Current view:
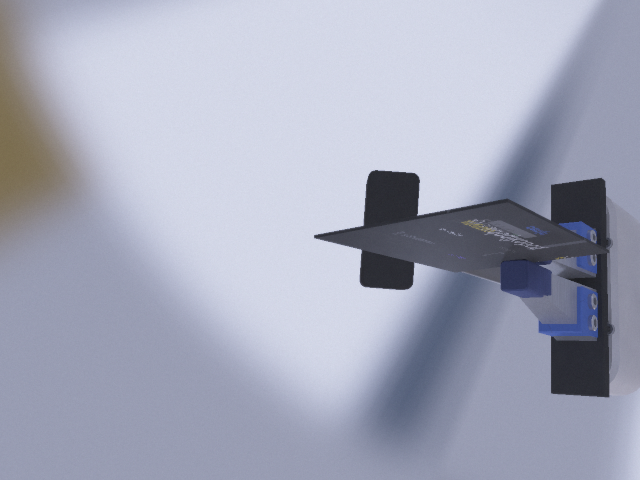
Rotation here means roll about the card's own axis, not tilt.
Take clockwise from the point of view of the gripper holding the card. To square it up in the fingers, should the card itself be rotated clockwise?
No

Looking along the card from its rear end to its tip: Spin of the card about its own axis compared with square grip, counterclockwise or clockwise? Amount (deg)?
Clockwise, 4°
